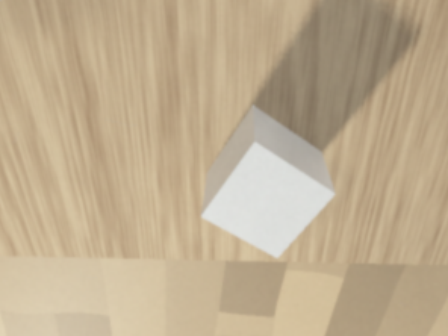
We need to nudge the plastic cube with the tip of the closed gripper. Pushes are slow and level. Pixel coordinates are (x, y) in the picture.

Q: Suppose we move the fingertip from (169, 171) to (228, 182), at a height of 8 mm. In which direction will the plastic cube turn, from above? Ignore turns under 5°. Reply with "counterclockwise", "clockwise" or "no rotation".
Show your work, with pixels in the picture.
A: In the picture, it goes mostly right.
The center of mass is at (265, 182). Projected to the push's height, it's at (264, 169).
The push's line passes below the center of mass.
Pushing right, below the center of mass, turns it counterclockwise.
Answer: counterclockwise
